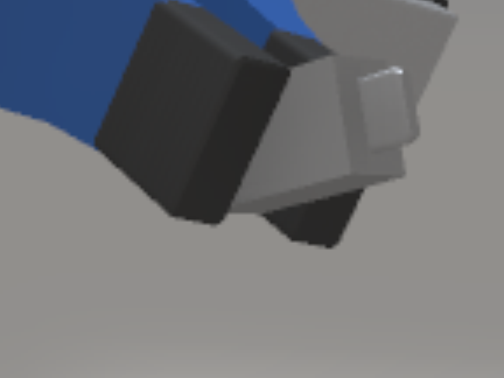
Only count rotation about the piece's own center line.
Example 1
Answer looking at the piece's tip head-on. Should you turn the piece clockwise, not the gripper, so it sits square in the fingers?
Yes
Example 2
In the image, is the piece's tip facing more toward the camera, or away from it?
Toward
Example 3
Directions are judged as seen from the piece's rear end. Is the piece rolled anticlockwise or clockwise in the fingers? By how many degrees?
Clockwise, 7°
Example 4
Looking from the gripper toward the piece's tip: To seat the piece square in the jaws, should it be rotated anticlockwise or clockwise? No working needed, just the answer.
Anticlockwise
